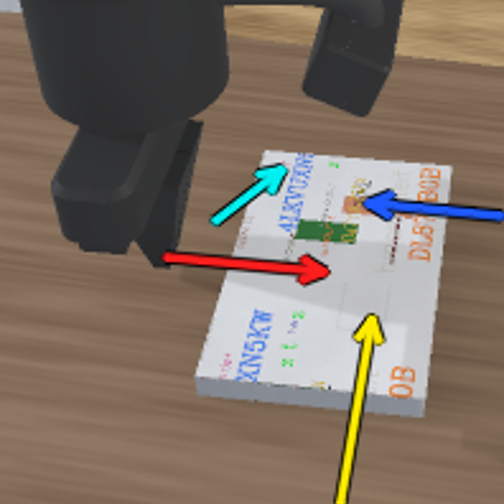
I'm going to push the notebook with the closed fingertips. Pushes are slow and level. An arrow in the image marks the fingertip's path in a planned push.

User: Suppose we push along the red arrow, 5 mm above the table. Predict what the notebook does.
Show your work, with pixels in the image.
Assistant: The push goes from [166, 257] to [323, 271].
In the image, it goes mostly right.
The center of mass is at [336, 270].
The push's line passes through the center of mass.
Pushing right, through the center of mass, slides it with almost no turn.
Answer: It slides along with almost no turn.
